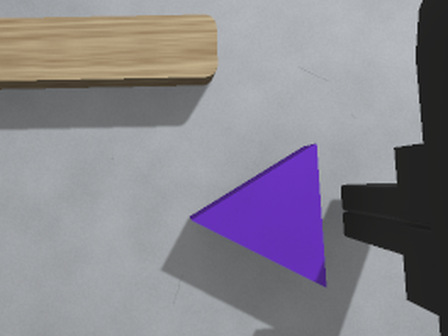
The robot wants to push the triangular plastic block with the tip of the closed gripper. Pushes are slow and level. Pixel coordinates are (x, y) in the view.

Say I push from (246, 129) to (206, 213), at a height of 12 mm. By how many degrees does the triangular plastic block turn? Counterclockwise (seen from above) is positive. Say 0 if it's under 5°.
23

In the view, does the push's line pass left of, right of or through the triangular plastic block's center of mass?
Left of it

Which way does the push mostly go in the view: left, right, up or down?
down
